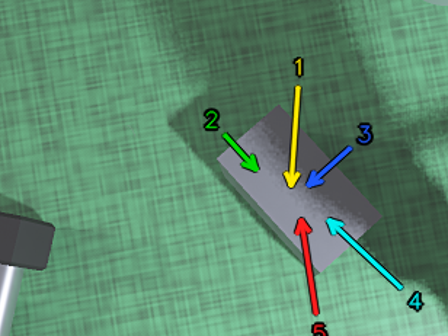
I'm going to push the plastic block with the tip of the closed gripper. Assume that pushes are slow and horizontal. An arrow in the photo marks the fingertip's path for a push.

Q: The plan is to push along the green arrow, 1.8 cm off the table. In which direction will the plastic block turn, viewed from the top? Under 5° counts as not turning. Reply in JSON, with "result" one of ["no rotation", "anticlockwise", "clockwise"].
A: {"result": "no rotation"}
